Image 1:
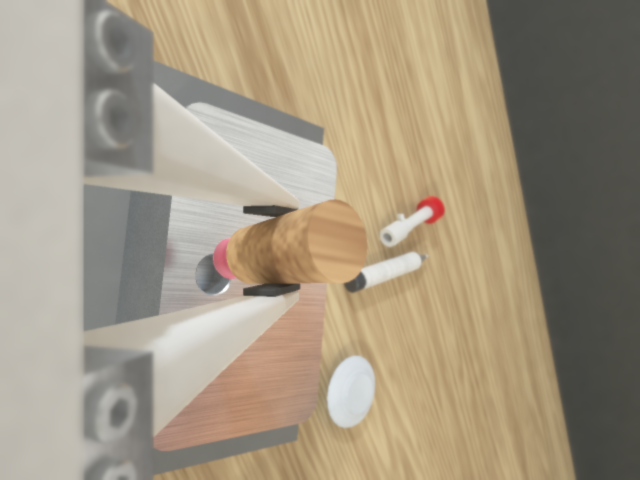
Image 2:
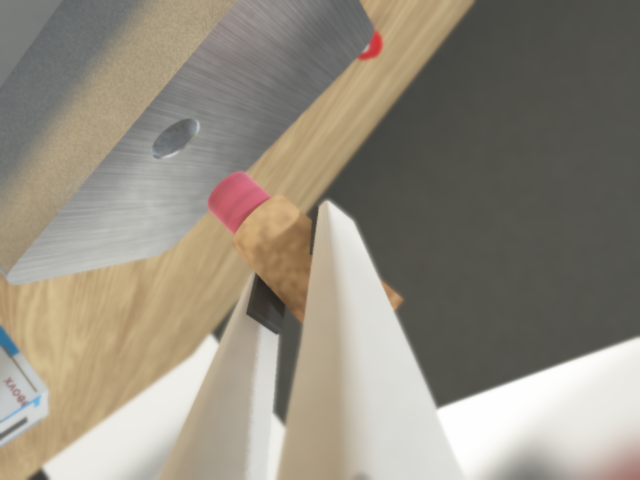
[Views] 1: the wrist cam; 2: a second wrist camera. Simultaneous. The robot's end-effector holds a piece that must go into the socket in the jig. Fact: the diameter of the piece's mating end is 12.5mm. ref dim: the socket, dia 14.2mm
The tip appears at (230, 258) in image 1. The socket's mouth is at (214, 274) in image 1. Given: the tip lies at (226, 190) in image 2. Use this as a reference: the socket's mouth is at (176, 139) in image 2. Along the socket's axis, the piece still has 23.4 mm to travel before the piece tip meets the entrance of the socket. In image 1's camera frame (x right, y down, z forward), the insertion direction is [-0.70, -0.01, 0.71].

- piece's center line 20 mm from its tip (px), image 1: (269, 252)
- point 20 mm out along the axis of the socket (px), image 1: (247, 277)
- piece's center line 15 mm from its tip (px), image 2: (270, 233)
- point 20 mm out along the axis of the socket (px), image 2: (222, 195)
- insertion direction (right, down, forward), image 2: [-0.64, -0.76, 0.12]
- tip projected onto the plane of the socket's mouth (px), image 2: (166, 118)
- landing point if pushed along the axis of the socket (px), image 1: (191, 256)

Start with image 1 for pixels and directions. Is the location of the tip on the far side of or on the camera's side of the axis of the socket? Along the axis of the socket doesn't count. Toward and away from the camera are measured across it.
camera's side

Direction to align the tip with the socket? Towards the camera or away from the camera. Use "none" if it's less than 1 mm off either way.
away

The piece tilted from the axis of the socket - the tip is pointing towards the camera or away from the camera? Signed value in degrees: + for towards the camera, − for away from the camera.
-2

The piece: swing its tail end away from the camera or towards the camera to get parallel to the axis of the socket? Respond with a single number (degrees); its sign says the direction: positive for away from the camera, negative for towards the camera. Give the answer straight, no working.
2

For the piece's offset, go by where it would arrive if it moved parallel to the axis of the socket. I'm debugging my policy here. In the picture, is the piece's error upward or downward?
Upward

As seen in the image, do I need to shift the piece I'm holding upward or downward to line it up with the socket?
downward

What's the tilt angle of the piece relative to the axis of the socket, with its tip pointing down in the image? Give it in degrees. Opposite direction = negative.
7
